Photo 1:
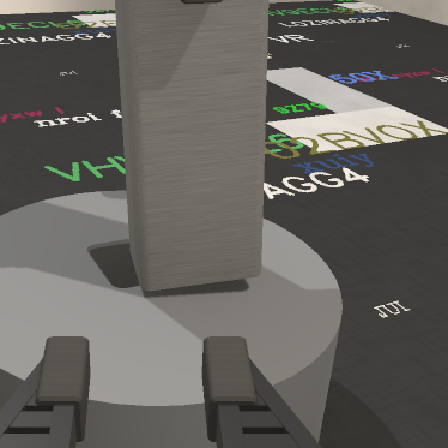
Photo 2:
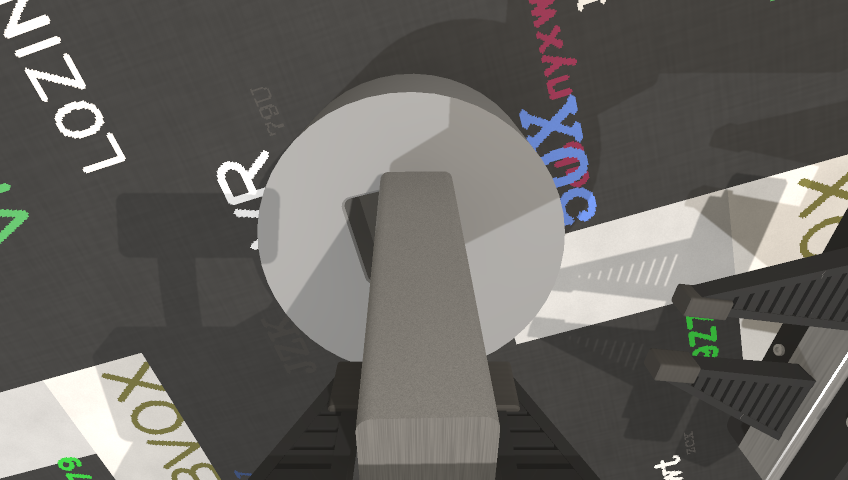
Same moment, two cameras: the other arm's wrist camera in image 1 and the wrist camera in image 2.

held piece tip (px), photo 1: [193, 260]
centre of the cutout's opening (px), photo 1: [154, 257]
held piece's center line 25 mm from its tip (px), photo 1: [192, 191]
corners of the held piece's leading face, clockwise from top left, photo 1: [128, 246], [239, 232], [264, 276], [141, 292]
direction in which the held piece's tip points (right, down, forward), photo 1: [0.04, 0.90, 0.43]
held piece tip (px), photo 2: [416, 217]
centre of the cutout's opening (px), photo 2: [388, 236]
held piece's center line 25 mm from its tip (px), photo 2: [417, 249]
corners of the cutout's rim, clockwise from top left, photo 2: [342, 201], [408, 184], [432, 269], [369, 284]
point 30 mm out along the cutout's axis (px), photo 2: [384, 269]
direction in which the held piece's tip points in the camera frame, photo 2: [-0.03, -0.49, 0.87]
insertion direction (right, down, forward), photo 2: [-0.01, -0.40, 0.92]
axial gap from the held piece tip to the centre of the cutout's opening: 5.0 mm
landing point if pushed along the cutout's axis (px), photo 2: [416, 212]
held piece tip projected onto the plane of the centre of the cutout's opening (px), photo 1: [192, 273]

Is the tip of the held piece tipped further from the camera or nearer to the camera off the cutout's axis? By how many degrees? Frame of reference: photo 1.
2.8° further

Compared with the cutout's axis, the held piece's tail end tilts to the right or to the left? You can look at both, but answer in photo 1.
left

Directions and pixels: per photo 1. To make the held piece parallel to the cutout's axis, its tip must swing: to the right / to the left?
left

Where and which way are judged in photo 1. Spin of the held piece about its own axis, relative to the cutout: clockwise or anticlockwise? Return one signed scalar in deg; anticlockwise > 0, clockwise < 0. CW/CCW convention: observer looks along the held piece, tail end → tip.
-14.2

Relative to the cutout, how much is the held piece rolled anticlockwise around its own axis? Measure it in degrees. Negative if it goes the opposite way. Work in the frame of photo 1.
-14.2

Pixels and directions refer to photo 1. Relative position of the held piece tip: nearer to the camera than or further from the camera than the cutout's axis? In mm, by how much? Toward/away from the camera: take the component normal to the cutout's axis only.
8.8 mm nearer

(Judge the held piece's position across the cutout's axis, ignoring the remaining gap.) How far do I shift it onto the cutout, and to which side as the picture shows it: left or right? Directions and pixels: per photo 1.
12.8 mm to the left

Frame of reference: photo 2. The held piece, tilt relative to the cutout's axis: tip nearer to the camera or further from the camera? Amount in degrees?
5.7° nearer
